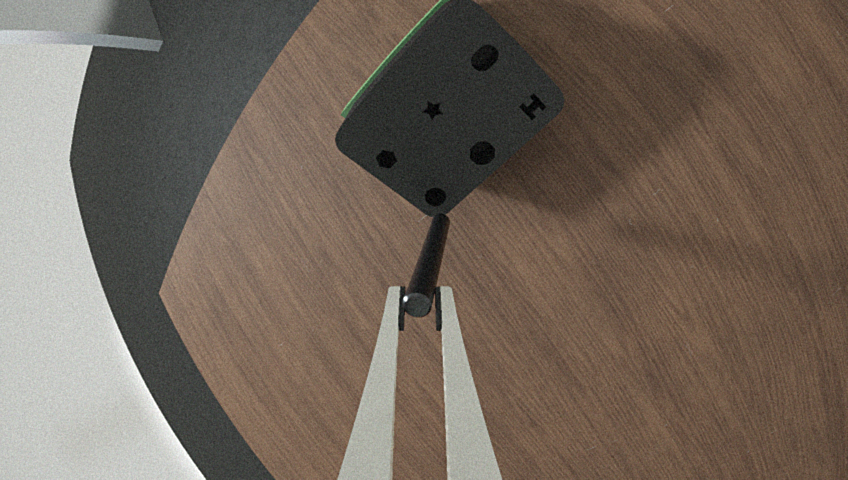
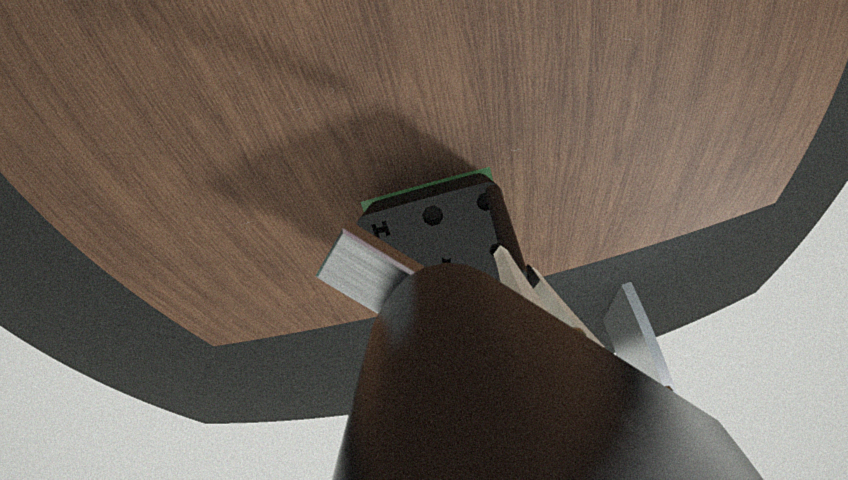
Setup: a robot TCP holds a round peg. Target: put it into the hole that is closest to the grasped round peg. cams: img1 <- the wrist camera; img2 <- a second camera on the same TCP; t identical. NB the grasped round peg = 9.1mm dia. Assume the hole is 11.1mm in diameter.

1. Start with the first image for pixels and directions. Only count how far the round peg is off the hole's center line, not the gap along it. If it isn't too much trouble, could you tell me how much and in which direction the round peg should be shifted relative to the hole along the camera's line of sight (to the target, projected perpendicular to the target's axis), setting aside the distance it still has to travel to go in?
8.4 mm toward the camera

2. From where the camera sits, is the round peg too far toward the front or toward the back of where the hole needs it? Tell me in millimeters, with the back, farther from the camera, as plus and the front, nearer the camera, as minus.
+8.4 mm

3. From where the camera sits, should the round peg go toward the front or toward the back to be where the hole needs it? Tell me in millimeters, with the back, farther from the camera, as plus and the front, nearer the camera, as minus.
-8.4 mm

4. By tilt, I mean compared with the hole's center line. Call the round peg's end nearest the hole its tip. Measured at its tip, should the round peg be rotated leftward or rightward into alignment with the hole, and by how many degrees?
Leftward, 7.1°

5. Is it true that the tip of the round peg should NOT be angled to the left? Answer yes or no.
no

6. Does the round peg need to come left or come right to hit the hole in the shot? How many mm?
Left, 1.9 mm

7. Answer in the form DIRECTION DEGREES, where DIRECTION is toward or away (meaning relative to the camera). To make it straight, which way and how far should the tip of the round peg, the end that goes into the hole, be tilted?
toward 15.3

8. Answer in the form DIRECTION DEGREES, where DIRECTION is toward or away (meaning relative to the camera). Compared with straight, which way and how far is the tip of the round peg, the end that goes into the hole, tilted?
away 15.3
